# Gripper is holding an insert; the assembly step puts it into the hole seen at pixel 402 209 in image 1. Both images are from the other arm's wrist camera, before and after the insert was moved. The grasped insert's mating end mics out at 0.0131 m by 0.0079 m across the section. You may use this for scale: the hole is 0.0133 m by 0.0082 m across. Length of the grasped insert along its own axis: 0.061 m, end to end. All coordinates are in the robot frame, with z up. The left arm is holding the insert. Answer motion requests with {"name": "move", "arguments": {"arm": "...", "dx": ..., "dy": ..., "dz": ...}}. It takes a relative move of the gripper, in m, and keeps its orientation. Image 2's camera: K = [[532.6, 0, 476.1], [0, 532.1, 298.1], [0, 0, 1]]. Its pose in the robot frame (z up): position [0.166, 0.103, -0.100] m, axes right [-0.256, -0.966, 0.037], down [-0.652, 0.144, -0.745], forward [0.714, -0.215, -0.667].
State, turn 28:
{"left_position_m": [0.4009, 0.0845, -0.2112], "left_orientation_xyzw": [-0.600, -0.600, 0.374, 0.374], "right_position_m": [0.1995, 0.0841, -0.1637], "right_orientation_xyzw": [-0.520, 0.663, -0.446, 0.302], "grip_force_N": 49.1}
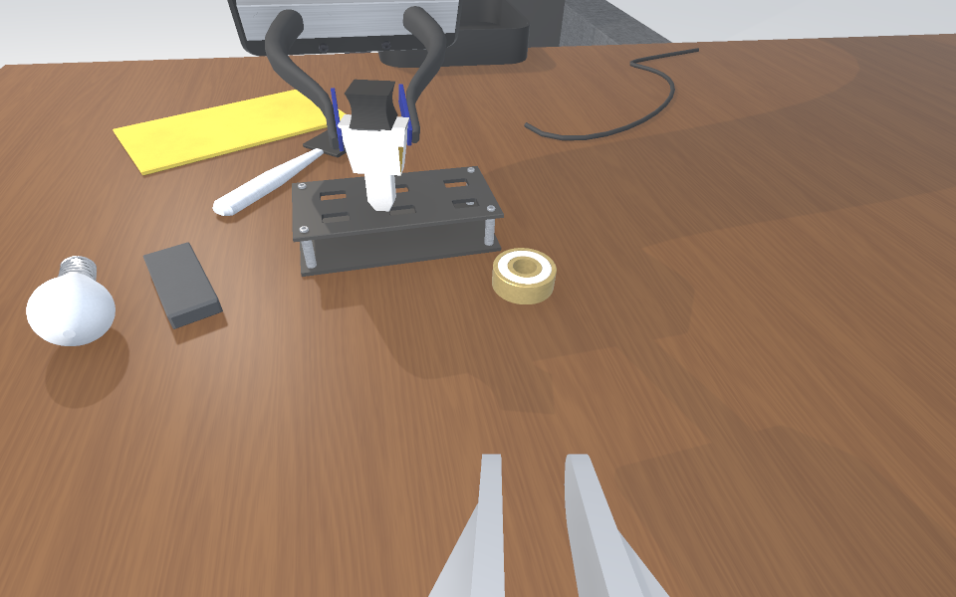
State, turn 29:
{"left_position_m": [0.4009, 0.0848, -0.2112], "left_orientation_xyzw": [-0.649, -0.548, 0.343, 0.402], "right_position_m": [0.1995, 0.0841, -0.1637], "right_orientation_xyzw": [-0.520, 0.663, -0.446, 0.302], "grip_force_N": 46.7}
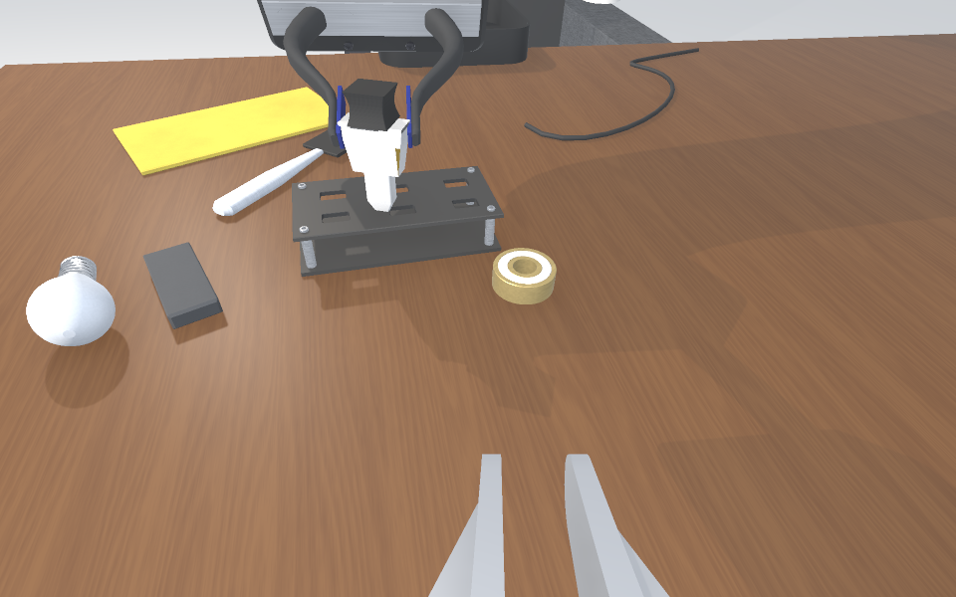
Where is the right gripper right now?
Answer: [0.1995, 0.0841, -0.1637]
